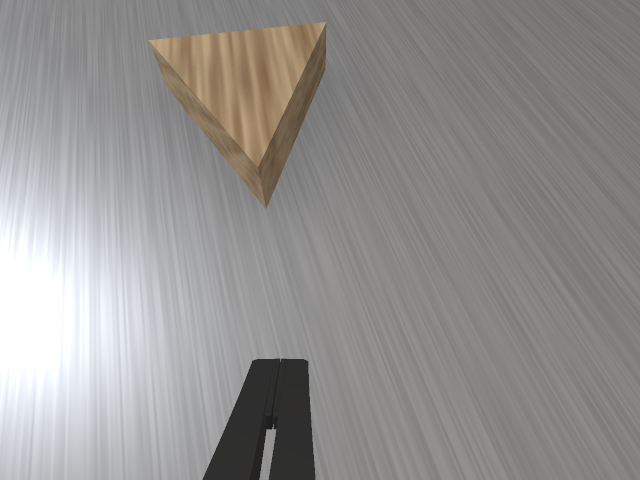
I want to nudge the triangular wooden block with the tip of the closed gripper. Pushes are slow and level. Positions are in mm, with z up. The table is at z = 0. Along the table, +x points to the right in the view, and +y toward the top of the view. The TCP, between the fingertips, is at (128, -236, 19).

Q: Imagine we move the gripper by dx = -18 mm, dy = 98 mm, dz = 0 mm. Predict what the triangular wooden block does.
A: It slides along with almost no turn.
